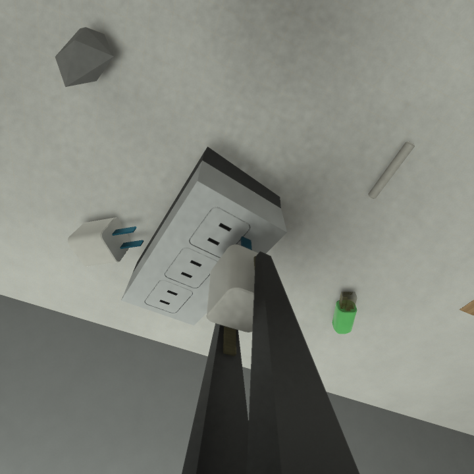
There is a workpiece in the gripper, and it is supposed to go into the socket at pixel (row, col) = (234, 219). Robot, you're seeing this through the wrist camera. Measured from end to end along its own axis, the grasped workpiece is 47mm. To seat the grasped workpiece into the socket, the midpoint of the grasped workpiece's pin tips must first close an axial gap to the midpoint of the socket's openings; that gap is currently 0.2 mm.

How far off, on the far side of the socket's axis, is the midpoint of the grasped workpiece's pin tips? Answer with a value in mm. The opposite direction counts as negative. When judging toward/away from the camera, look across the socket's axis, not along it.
8
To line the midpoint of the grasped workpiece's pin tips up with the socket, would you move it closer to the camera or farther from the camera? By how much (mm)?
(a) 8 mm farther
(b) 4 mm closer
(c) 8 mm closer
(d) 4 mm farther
c
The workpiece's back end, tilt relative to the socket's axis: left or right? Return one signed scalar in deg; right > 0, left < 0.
1
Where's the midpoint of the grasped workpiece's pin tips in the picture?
(240, 245)
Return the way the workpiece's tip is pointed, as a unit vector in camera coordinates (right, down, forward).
[-0.03, -0.63, 0.78]
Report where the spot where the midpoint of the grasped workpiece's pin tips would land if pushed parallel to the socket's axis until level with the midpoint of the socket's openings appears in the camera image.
(240, 245)
